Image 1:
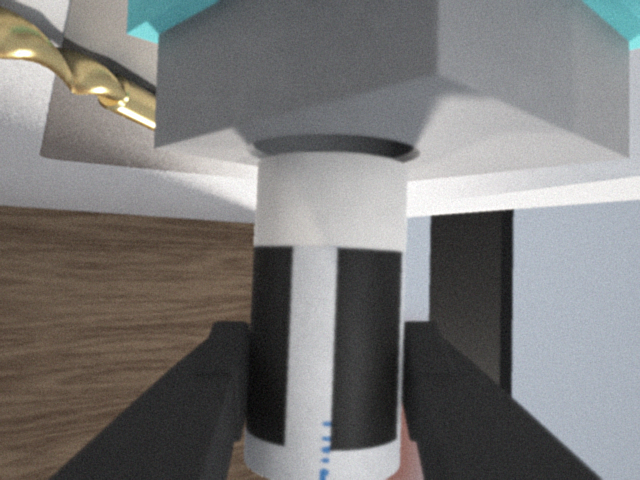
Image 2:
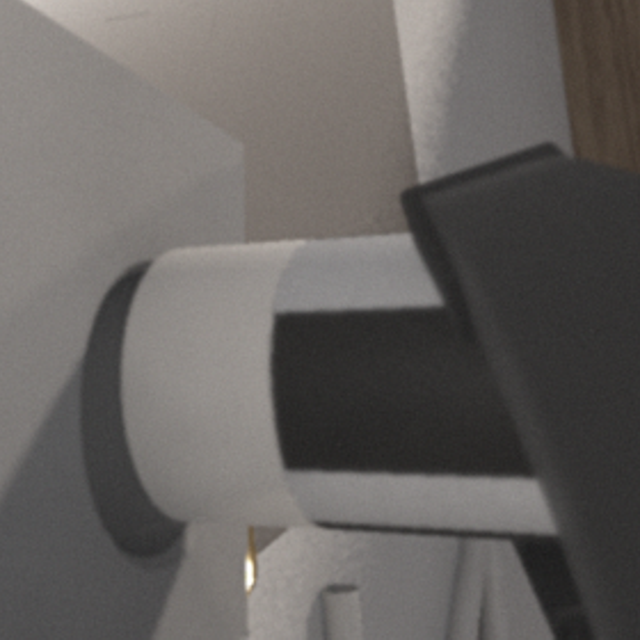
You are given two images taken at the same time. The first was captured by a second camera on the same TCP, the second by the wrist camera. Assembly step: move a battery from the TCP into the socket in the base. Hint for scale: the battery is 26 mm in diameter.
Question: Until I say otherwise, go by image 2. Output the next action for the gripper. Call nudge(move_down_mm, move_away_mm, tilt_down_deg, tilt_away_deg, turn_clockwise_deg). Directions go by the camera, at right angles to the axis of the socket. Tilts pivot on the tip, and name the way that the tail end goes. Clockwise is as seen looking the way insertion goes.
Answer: nudge(2.7, -3.2, -1, 0, 0)
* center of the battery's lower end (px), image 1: (332, 165)
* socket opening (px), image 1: (333, 153)
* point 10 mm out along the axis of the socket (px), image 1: (331, 213)
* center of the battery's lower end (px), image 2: (184, 381)
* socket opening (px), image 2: (158, 409)
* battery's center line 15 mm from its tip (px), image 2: (328, 379)
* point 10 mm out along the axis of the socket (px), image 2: (253, 408)
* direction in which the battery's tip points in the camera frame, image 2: [-0.87, 0.13, 0.48]
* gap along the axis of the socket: 0.001 m
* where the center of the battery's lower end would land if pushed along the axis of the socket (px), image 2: (173, 381)
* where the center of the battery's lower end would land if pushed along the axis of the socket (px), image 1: (333, 158)
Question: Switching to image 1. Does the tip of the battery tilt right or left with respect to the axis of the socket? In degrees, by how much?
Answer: 1° right
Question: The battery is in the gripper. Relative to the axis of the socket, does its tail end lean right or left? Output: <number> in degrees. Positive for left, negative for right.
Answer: 1
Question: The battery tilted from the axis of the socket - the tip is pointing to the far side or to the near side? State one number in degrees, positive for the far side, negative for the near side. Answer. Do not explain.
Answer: 1
